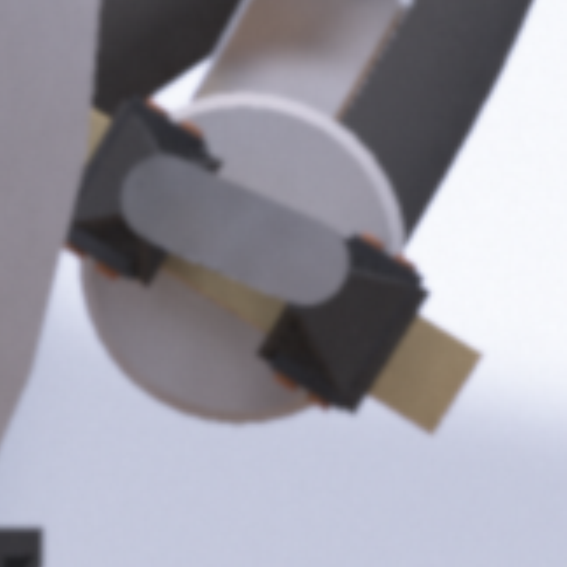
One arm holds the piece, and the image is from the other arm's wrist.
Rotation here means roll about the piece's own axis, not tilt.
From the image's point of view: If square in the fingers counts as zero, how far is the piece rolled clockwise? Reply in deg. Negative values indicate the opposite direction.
-8
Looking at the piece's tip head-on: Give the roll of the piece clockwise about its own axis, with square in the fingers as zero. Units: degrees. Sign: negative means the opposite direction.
-8
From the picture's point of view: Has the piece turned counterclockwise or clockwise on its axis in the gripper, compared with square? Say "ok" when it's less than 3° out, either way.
Counterclockwise
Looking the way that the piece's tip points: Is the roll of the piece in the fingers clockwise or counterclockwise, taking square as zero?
Clockwise
